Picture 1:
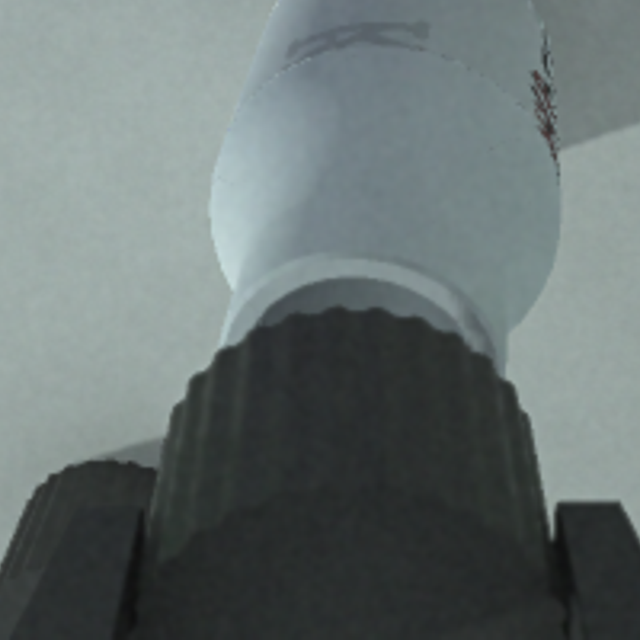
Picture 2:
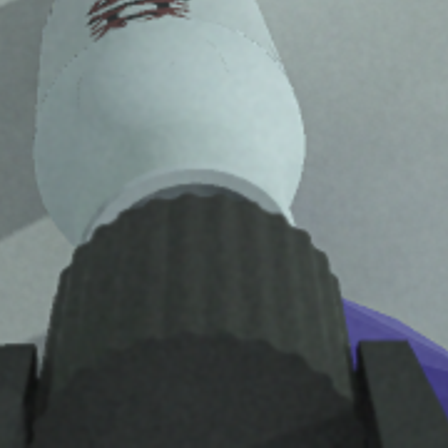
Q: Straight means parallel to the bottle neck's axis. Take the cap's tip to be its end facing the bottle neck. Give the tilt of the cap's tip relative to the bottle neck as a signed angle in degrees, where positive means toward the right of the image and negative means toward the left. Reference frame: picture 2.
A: +6.6°

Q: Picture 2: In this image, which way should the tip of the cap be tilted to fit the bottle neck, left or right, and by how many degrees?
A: Left, 6.6 degrees

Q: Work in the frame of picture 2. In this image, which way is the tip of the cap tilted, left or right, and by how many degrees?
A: Right, 6.6 degrees

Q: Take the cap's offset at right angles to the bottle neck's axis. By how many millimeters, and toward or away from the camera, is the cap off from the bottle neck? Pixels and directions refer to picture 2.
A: 1 mm toward the camera.

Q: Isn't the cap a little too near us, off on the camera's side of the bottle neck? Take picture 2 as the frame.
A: Yes

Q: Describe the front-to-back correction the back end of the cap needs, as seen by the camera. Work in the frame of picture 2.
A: Leaning toward the camera
